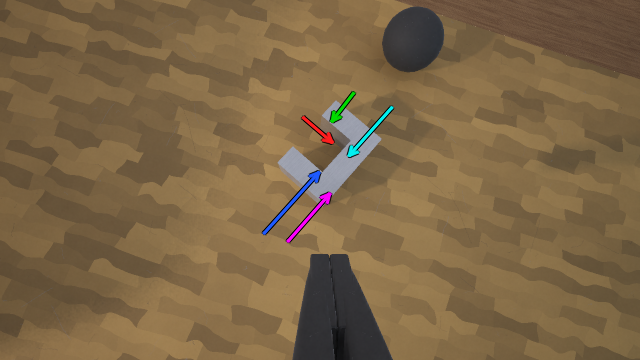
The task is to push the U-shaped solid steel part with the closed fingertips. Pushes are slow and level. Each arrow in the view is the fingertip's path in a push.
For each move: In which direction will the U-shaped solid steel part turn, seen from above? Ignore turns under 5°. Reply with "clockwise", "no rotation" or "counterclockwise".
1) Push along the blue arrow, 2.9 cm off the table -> no rotation
